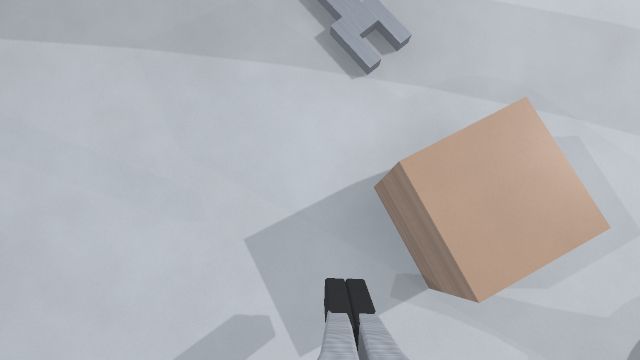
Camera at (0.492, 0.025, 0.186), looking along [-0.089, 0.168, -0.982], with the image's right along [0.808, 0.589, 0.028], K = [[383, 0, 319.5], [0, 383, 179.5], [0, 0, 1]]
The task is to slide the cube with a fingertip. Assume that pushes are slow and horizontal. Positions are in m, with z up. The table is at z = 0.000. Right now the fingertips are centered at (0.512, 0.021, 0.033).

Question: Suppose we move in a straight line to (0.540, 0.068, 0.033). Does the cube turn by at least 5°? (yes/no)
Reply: yes

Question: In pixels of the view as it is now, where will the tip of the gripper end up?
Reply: (469, 235)

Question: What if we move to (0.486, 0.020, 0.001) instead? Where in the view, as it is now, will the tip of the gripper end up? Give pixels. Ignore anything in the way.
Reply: (293, 253)
